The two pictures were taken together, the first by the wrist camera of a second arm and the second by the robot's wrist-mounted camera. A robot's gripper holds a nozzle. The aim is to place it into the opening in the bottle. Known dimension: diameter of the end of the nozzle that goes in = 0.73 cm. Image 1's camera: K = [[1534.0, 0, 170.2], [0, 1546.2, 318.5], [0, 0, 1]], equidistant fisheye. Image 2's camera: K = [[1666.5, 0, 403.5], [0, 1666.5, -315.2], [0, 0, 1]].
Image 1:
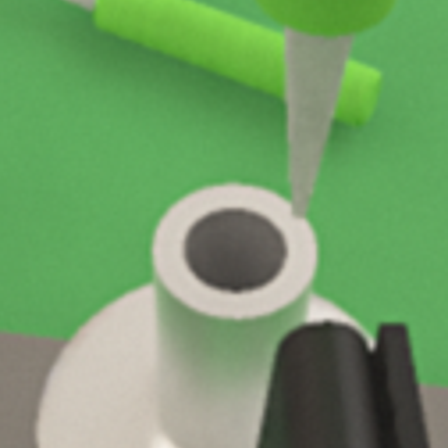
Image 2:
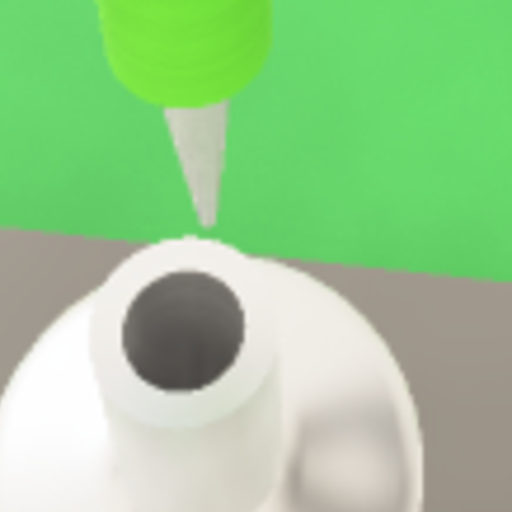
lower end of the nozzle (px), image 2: [208, 220]
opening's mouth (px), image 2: [183, 329]
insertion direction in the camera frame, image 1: [0.00, 0.55, 0.83]
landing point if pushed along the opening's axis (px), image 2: [212, 264]
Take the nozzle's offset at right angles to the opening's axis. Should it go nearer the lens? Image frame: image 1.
No
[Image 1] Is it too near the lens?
Yes
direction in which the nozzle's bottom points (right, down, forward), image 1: [0.00, 0.55, 0.83]
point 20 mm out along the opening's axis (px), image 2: [170, 238]
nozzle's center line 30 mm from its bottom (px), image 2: [191, 53]
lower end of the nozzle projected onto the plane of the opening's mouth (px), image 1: [292, 268]
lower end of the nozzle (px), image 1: [298, 213]
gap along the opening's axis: 9.8 mm
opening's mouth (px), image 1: [235, 249]
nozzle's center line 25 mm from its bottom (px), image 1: [317, 47]
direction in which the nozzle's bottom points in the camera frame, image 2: [-0.04, 0.68, 0.73]
